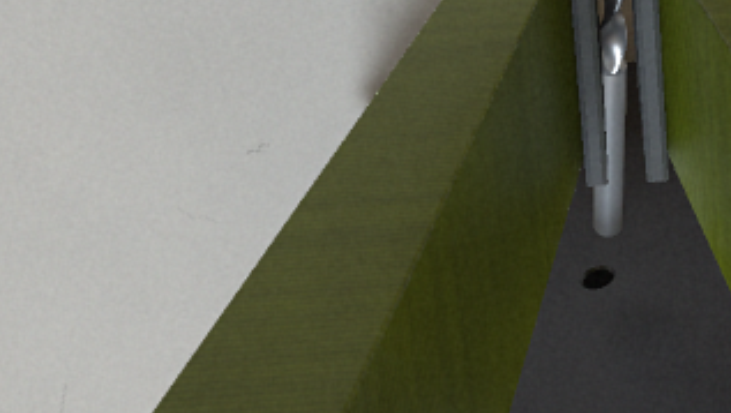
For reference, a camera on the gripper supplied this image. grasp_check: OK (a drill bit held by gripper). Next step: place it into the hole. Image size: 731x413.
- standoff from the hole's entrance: 0.66 cm
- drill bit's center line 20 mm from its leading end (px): [610, 98]
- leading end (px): [608, 227]
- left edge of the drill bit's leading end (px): [594, 230]
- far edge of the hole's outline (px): [594, 268]

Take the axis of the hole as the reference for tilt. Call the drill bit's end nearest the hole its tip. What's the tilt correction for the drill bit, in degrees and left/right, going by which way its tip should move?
11° right

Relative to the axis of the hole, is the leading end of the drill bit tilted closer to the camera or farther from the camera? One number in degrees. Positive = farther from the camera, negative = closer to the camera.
15

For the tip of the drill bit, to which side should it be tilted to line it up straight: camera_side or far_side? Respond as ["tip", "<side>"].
["tip", "camera_side"]
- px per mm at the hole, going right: 8.8
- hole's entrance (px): [597, 277]
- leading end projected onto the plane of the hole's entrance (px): [621, 273]
